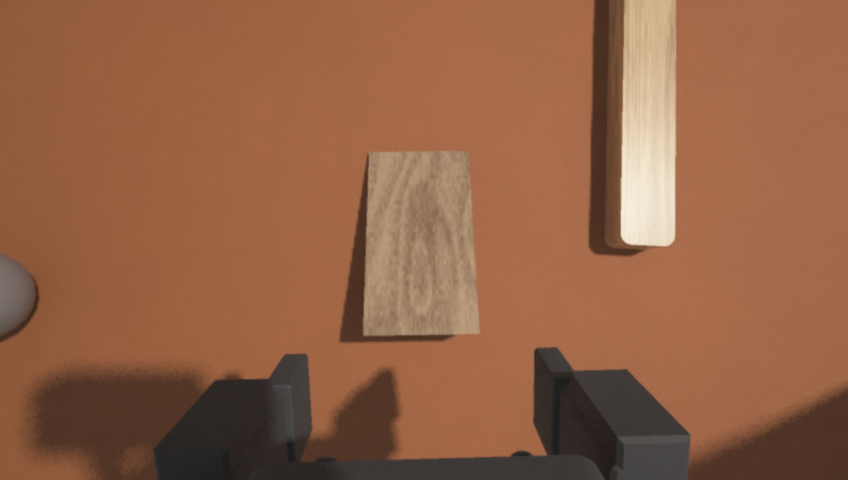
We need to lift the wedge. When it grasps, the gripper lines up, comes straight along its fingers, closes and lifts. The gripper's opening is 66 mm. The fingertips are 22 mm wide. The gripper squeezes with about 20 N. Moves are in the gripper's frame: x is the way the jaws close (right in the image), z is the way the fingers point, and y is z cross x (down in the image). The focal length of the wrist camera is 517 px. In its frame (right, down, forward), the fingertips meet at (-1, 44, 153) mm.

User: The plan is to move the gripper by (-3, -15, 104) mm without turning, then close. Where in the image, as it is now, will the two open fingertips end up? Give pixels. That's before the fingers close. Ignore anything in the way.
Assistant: (346, 266) and (480, 262)

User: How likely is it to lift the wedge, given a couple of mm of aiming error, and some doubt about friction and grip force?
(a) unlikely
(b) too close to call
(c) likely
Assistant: c

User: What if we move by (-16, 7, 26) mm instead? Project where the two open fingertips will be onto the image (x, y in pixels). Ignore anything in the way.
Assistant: (282, 377) and (471, 372)

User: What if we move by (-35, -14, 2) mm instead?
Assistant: (189, 348) and (414, 342)

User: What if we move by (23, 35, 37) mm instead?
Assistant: (396, 434) and (571, 429)

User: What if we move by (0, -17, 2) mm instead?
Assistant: (309, 335) and (533, 329)

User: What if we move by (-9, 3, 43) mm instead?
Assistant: (310, 348) and (484, 343)

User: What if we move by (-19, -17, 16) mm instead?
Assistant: (259, 320) and (465, 315)

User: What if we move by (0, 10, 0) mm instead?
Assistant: (312, 422) and (532, 416)
